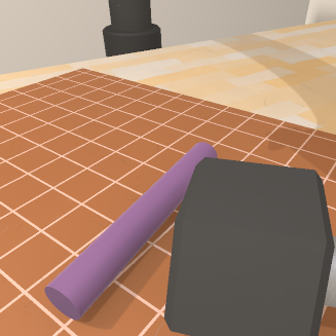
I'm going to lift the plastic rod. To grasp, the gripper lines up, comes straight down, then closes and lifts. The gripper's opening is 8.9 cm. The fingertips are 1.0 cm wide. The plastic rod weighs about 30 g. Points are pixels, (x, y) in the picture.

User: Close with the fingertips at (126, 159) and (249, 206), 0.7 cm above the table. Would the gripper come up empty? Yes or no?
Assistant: No
